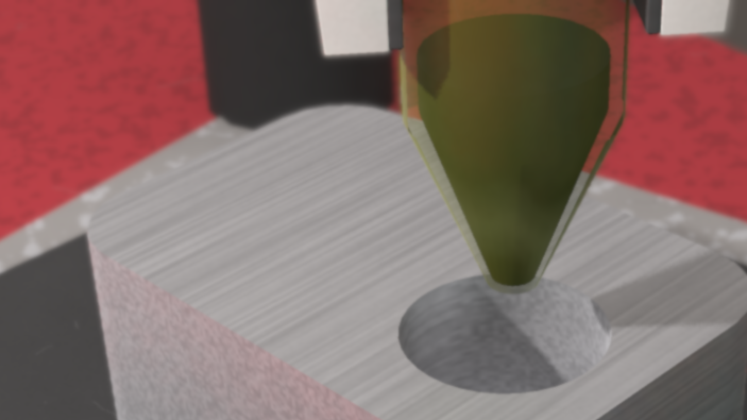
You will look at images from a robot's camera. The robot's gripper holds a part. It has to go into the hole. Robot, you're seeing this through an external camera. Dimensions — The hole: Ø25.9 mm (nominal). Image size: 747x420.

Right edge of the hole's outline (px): (611, 330)
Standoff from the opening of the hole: 7 mm
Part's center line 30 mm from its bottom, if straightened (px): (513, 48)
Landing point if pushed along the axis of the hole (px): (513, 329)
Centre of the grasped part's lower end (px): (513, 279)
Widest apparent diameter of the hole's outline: 213 px
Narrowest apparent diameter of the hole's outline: 119 px
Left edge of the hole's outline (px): (398, 330)
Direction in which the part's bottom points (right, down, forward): [0.05, 0.83, 0.55]
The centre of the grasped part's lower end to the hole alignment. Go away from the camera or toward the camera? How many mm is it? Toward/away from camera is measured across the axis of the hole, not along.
0 mm
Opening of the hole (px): (504, 330)
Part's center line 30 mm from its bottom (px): (513, 48)
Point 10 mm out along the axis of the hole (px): (504, 260)
